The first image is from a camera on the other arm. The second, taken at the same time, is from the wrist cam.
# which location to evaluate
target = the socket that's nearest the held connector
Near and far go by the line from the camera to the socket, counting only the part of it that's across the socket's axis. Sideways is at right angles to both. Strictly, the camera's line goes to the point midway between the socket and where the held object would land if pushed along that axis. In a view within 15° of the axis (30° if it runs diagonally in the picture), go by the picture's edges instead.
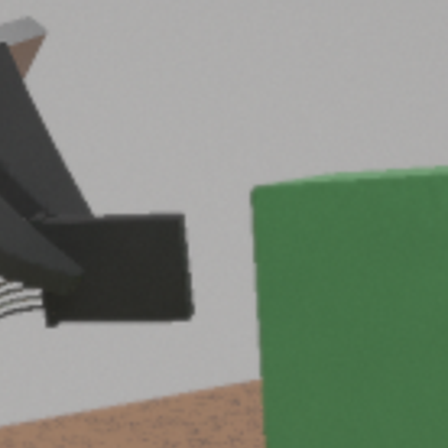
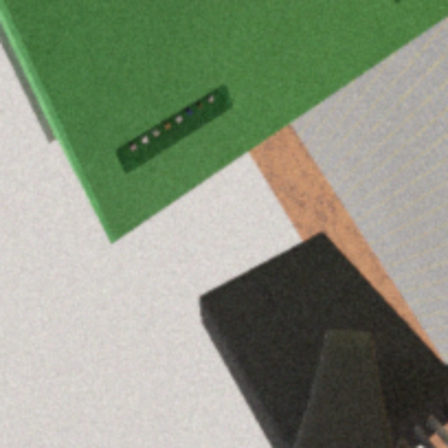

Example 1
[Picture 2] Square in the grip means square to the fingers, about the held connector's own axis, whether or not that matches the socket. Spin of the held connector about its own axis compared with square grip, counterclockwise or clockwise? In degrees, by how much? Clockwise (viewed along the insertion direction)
0°

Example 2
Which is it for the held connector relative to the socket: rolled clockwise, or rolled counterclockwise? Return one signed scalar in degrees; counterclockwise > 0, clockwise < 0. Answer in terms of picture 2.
-13

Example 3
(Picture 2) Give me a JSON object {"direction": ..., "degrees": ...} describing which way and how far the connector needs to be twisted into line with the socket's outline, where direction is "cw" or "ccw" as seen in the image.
{"direction": "ccw", "degrees": 13}

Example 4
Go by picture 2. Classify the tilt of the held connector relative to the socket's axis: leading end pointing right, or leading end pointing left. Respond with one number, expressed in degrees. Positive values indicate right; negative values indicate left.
+1

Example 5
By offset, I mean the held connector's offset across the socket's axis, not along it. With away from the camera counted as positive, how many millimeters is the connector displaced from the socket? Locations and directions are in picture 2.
9.1 mm

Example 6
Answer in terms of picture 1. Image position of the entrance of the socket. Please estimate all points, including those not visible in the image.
[316, 273]

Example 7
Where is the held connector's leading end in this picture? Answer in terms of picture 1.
[187, 267]

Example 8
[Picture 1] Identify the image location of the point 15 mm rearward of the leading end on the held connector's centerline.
[106, 269]

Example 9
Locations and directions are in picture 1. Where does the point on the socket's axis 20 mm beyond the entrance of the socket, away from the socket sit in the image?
[198, 278]

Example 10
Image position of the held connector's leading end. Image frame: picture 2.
[264, 273]

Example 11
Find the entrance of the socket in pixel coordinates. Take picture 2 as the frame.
[177, 127]

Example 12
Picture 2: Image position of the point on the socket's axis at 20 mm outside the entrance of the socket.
[235, 196]

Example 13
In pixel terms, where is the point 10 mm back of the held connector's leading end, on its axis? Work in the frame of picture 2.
[303, 326]

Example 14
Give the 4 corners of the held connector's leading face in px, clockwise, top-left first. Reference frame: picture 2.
[197, 294], [322, 228], [324, 255], [200, 323]

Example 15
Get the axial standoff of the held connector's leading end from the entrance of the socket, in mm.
24.8 mm

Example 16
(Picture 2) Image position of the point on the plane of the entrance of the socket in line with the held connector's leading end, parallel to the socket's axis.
[189, 176]

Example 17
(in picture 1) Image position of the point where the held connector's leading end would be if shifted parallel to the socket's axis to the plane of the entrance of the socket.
[326, 261]

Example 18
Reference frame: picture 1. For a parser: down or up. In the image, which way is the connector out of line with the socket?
up

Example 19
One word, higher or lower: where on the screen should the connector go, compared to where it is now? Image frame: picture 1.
lower
